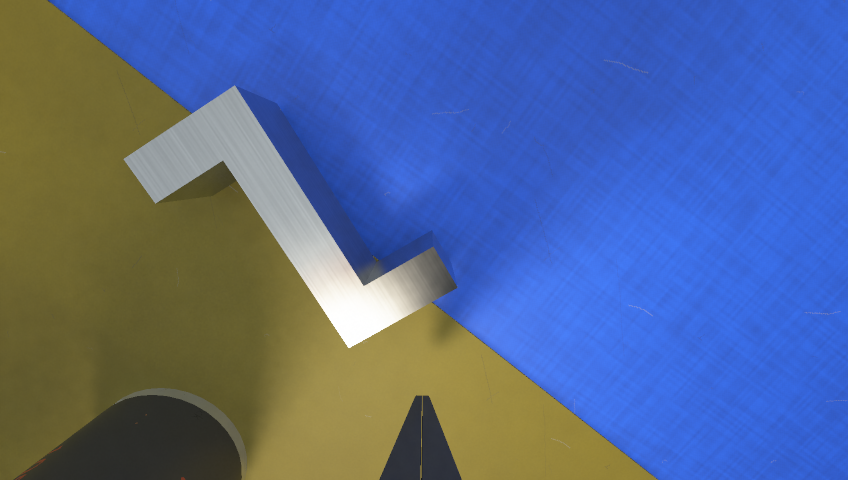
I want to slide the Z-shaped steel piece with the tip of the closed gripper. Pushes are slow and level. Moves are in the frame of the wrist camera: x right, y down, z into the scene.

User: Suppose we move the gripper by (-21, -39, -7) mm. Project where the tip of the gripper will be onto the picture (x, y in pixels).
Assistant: (359, 293)

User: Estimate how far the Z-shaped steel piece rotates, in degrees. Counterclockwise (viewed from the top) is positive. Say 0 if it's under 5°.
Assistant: 0

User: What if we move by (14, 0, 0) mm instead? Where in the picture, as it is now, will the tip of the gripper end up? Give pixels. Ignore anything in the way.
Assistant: (462, 399)

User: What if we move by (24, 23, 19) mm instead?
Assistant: (481, 435)
